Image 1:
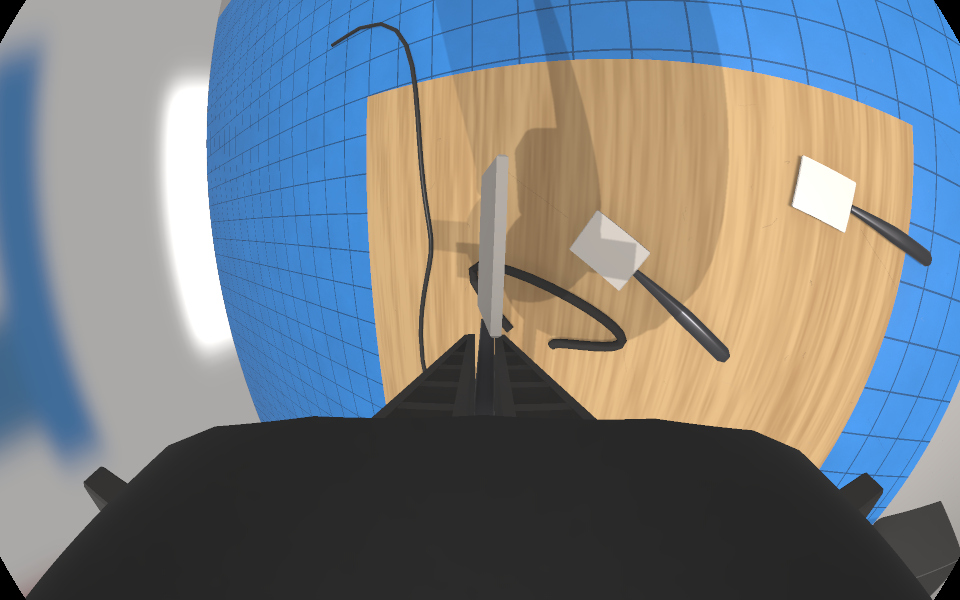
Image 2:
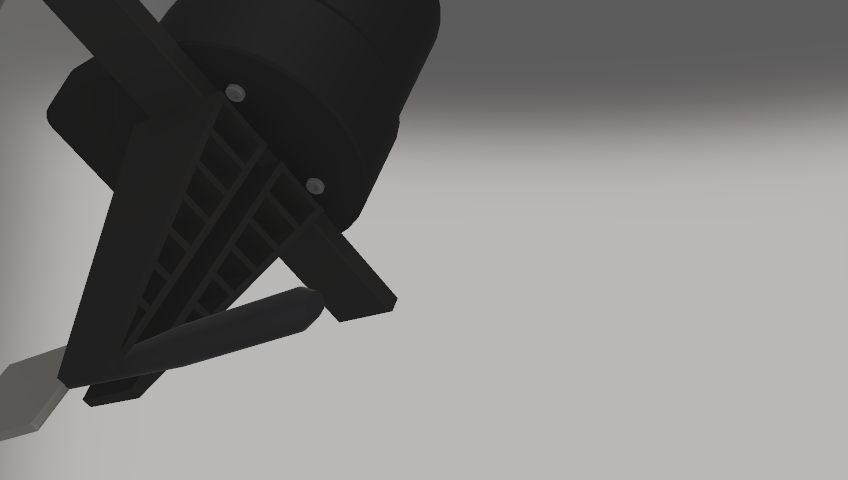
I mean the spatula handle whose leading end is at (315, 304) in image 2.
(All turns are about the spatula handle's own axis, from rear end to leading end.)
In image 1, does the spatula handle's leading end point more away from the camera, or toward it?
Away
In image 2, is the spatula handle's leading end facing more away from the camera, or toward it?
Toward
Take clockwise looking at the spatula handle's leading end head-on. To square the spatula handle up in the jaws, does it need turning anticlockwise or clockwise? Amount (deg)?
Anticlockwise, 7 deg
